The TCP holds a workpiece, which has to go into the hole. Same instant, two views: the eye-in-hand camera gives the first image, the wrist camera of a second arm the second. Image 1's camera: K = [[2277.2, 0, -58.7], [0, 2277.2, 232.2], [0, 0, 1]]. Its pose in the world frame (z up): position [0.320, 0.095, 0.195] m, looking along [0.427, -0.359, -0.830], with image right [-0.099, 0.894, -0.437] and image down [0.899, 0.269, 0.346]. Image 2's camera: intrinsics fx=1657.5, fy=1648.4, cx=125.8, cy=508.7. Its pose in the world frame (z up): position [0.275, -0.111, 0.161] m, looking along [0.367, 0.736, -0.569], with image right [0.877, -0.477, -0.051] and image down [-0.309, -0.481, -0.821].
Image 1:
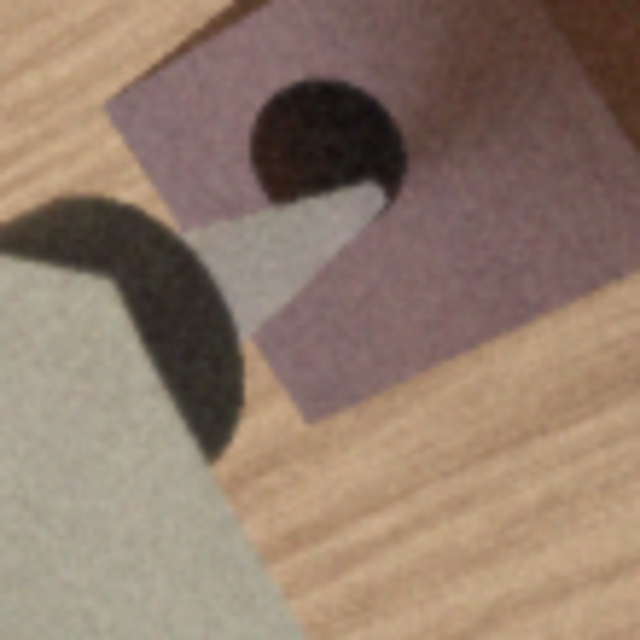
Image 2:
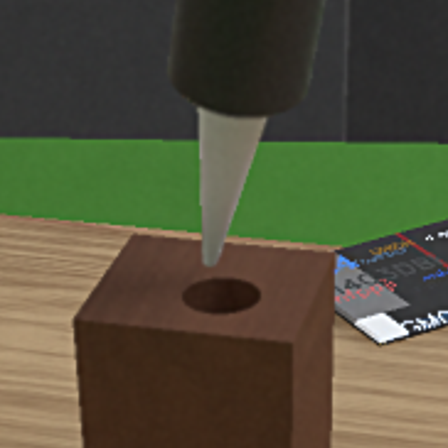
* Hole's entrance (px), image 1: (327, 155)
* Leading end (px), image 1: (372, 197)
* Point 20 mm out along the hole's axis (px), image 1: (226, 263)
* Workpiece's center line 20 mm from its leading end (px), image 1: (199, 295)
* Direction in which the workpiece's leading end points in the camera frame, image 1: [0.64, -0.30, 0.71]
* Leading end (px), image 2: (209, 262)
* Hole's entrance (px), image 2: (221, 295)
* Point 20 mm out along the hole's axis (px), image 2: (218, 157)
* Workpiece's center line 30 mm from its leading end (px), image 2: (239, 69)
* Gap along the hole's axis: 3 mm
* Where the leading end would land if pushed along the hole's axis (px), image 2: (210, 282)
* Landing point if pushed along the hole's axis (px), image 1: (385, 181)
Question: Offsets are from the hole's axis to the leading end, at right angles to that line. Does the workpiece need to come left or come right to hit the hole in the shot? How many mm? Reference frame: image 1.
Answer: Left, 4 mm
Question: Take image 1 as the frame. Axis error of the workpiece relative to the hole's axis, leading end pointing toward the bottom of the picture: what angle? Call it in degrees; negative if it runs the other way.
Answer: 0
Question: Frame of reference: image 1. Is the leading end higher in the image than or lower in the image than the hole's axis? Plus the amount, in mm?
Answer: Lower, 1 mm
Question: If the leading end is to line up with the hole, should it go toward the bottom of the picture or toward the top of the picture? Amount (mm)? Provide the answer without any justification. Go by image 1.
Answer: Up, 1 mm
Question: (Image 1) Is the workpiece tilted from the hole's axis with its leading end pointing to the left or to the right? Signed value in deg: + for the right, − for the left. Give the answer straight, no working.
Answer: 14
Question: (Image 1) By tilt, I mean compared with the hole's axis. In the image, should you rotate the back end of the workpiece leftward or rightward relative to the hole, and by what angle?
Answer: Rightward, 14°
